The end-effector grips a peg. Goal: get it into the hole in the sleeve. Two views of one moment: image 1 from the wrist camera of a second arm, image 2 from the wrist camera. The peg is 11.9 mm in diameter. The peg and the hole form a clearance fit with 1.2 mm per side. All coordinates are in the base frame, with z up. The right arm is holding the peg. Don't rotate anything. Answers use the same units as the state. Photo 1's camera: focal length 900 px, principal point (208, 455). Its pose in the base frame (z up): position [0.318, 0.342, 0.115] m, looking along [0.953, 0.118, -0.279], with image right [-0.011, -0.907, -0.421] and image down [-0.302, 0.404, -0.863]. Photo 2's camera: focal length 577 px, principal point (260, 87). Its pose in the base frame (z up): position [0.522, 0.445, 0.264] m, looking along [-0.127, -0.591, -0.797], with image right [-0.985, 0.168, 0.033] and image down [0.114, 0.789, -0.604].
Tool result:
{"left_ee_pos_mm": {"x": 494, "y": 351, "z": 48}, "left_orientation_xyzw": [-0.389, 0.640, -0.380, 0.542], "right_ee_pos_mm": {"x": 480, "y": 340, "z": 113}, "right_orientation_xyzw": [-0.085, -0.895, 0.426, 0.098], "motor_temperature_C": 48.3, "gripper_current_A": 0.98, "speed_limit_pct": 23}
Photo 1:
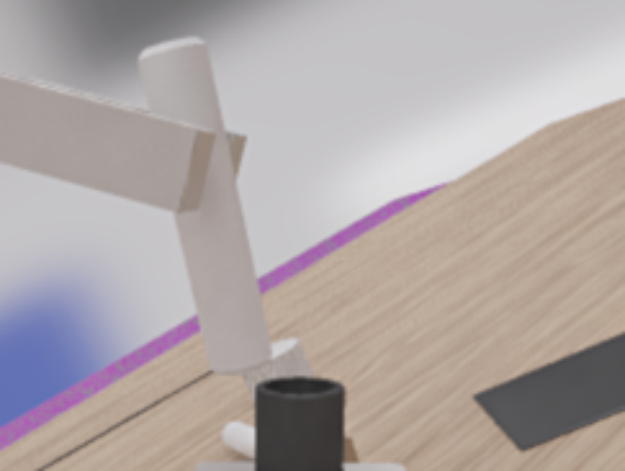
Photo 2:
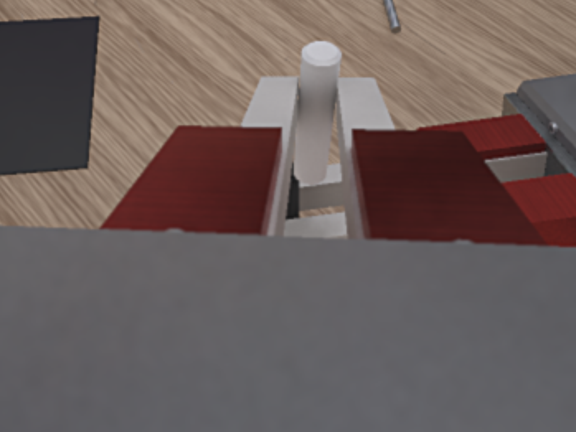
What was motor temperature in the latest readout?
48.3 C
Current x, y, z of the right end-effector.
{"x": 480, "y": 340, "z": 113}
